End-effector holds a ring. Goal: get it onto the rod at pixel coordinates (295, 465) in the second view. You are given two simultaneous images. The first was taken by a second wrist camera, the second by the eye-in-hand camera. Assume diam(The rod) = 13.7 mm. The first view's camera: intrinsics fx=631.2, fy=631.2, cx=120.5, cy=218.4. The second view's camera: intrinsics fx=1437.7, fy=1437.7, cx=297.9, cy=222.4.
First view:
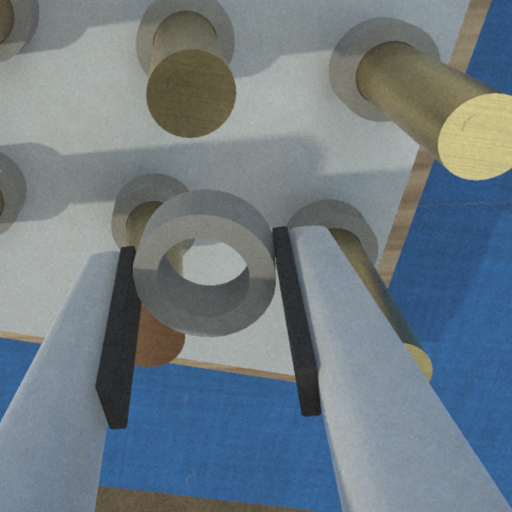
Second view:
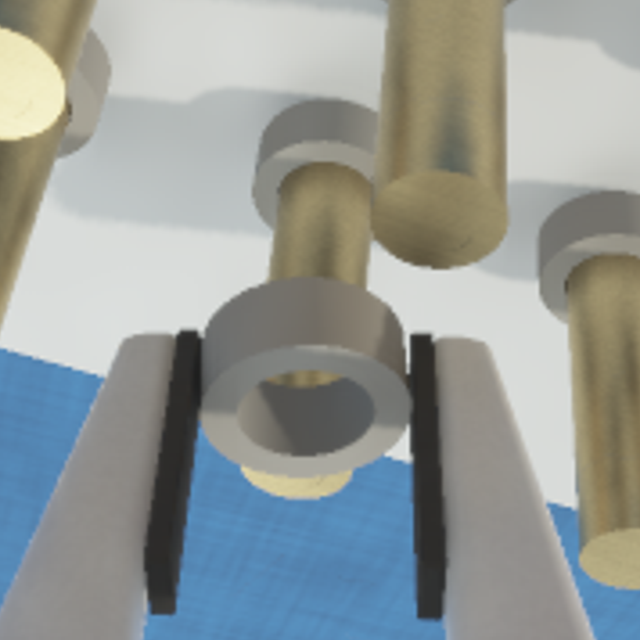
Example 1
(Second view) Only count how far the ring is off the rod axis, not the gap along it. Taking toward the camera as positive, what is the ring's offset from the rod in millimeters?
25.4 mm
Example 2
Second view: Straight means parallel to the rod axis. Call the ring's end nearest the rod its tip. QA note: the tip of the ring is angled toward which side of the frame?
Left
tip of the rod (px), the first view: (190,94)
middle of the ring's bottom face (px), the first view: (207,248)
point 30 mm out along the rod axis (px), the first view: (198,159)
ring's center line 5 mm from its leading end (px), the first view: (205,264)
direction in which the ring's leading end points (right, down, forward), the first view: [0.19, -0.44, 0.88]
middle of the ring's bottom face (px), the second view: (303,344)
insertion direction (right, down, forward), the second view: [0.09, -0.70, 0.71]
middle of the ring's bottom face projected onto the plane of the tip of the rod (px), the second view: (305,328)
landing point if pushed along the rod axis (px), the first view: (206,242)
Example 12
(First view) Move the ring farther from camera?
No
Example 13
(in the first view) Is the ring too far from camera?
Yes
